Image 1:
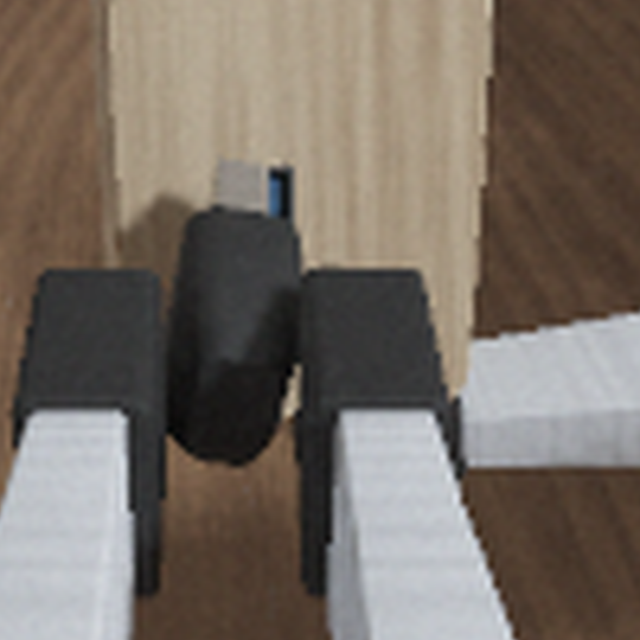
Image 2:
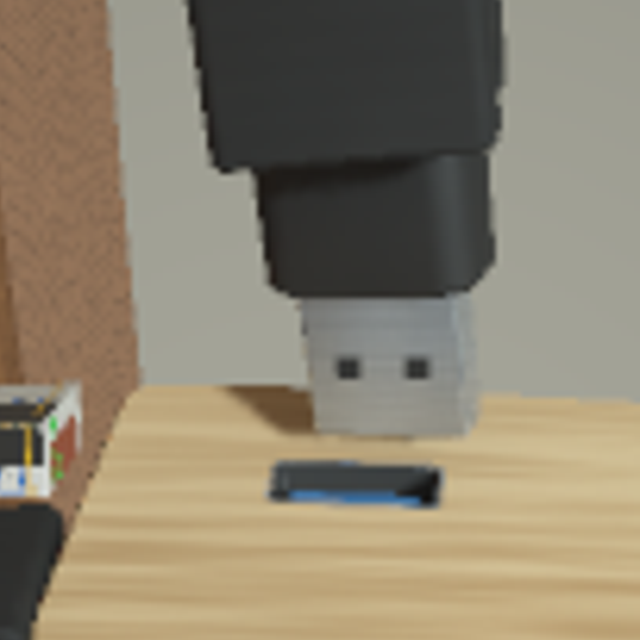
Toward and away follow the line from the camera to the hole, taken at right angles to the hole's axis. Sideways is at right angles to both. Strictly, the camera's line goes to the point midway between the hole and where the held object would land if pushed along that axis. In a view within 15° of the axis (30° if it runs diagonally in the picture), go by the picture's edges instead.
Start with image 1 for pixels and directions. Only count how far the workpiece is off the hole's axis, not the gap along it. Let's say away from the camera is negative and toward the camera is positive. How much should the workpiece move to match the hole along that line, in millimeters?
-4.1 mm
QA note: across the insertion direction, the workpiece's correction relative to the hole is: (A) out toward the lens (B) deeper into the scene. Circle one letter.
B
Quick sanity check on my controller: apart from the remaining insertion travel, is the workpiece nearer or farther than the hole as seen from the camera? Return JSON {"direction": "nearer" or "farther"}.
{"direction": "nearer"}
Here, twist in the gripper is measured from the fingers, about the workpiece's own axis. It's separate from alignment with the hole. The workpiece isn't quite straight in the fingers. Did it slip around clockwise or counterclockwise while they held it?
It slipped around clockwise, 11.0 degrees.
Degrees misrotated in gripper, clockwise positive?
+11.0°
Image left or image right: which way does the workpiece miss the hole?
Image left
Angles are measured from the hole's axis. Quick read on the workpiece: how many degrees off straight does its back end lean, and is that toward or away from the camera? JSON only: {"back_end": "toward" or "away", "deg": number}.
{"back_end": "away", "deg": 2.1}
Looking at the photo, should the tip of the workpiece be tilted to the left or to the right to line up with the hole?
To the left.
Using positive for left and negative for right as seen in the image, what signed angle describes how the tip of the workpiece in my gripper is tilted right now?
-11.1°
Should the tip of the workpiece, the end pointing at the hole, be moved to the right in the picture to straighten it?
No
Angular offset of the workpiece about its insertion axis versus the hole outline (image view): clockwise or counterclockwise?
clockwise
